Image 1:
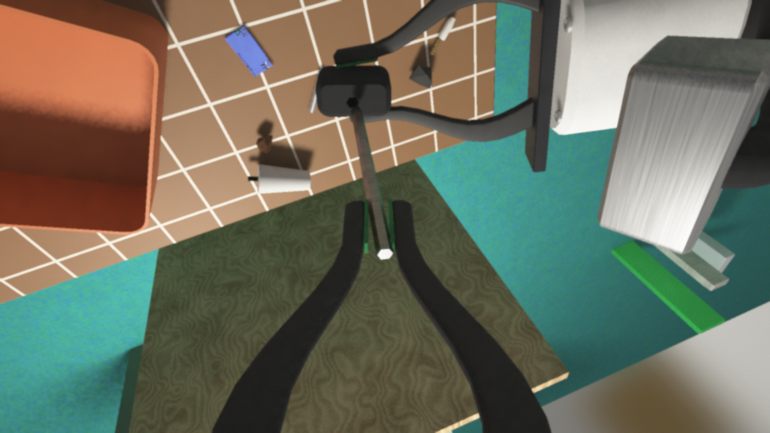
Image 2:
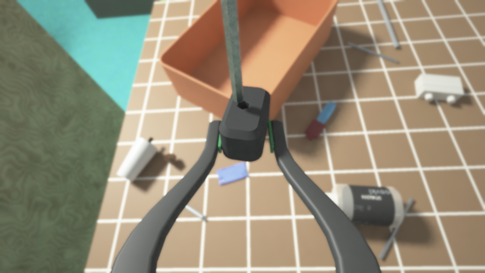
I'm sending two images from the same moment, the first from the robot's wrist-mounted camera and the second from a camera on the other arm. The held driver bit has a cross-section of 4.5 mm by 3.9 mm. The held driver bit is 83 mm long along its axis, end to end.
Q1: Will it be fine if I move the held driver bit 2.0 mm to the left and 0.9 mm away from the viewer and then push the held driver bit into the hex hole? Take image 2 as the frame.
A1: Not yet. That move goes the wrong way. Tilt the held driver bit's tail end 5° away from the viewer, pivoting on its leading end. Shift the held driver bit 2.0 mm to the right and 0.9 mm away from the viewer. Then guide it straight in.
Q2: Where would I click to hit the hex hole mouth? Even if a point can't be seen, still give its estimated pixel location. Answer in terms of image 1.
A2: (352, 102)
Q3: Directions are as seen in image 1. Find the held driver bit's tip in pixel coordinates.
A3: (356, 110)
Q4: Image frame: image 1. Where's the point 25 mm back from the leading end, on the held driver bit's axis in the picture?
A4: (362, 140)
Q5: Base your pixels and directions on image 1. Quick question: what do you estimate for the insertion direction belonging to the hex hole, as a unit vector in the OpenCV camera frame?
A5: [-0.06, -0.65, 0.76]
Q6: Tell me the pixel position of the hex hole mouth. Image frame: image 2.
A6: (243, 104)
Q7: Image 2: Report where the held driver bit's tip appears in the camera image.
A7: (238, 99)
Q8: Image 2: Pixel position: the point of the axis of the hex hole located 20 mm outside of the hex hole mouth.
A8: (241, 60)
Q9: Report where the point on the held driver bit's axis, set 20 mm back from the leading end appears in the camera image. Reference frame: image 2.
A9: (234, 54)
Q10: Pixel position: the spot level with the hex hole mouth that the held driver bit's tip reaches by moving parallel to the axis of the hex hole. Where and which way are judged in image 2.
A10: (238, 106)
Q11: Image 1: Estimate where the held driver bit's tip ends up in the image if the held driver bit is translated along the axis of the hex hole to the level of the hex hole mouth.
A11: (356, 106)
